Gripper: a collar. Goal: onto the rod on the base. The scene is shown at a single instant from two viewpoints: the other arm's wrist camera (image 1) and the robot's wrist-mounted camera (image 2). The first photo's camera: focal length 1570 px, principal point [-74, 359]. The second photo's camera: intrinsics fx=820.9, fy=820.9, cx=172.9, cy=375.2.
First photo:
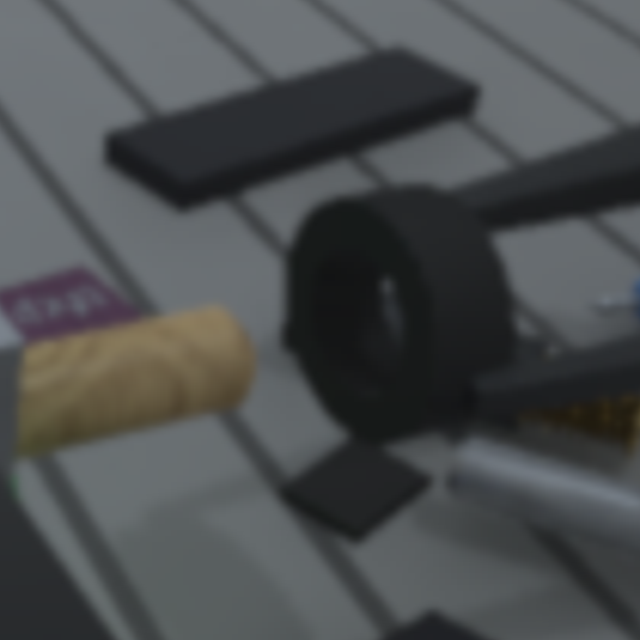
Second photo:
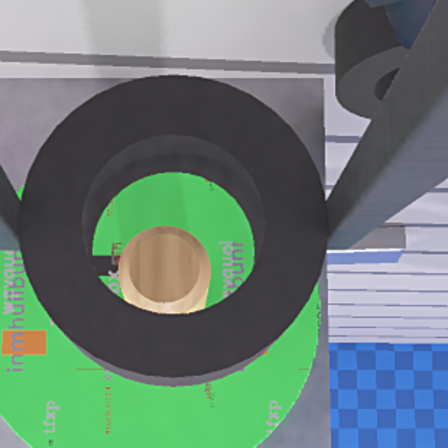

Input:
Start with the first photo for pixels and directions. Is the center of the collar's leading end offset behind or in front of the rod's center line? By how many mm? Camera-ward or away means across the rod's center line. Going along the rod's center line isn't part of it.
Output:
In front, 2.7 mm
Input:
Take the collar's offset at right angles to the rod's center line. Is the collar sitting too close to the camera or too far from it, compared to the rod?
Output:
Too close
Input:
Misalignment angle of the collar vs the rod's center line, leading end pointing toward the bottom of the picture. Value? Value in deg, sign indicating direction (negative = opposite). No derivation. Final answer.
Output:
-0.1
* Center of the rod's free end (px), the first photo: [234, 354]
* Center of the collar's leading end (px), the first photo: [354, 322]
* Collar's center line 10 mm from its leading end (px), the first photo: [407, 310]
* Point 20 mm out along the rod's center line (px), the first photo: [342, 329]
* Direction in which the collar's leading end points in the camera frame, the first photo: [-0.93, 0.20, -0.32]
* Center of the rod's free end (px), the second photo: [164, 268]
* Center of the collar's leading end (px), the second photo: [173, 250]
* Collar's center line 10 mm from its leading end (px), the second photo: [173, 232]
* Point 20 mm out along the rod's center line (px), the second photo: [162, 237]
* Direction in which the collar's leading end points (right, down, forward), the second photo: [0.00, 0.10, 1.00]
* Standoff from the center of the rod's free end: 20.6 mm
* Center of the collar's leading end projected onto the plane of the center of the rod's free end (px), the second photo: [173, 281]
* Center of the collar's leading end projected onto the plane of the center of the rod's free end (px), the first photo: [241, 348]
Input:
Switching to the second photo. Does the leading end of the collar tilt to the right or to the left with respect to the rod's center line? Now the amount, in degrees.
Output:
Left, 0.2°
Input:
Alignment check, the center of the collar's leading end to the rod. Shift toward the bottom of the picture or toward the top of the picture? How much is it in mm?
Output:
Up, 2.2 mm
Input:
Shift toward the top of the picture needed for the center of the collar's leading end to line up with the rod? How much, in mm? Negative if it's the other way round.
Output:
2.2
